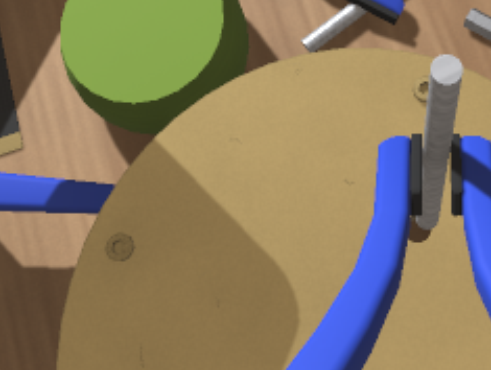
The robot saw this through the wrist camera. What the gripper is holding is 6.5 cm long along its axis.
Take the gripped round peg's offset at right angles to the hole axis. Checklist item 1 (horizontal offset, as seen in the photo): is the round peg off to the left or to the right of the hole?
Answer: Right
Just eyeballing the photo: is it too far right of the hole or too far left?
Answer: It's too far right.
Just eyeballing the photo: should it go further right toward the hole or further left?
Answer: It should go further left.
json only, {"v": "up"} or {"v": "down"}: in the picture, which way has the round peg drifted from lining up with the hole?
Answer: {"v": "down"}
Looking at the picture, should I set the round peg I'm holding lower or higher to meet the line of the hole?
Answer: higher
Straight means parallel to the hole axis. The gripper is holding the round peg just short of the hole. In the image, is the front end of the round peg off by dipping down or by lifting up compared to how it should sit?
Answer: down
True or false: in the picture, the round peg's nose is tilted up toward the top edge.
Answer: False
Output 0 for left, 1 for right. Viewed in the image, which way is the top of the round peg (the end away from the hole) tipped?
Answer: 1
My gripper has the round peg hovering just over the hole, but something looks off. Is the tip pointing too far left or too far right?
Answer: Too far left.
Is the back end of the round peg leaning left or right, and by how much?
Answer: Right, 3°
